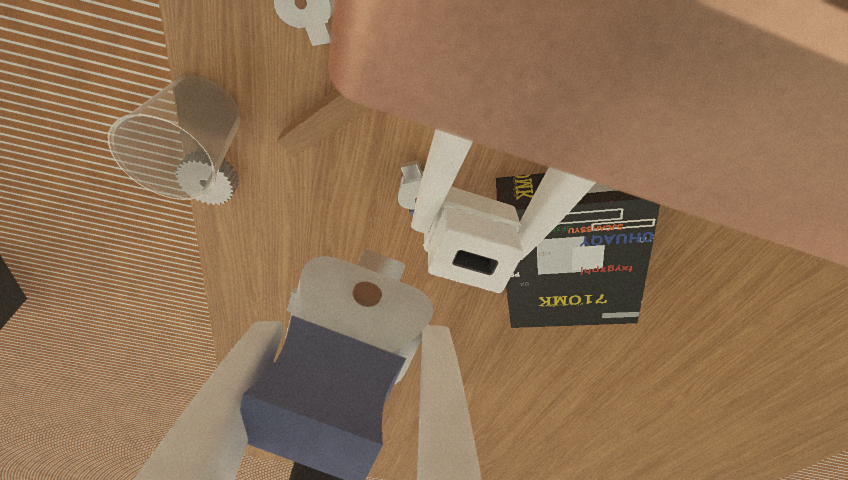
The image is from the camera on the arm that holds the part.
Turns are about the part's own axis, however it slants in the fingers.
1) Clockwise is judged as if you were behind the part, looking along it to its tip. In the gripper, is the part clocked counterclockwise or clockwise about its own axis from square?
Clockwise

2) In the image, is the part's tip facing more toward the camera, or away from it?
Away

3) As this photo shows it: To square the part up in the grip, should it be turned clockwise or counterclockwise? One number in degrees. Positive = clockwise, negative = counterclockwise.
-18
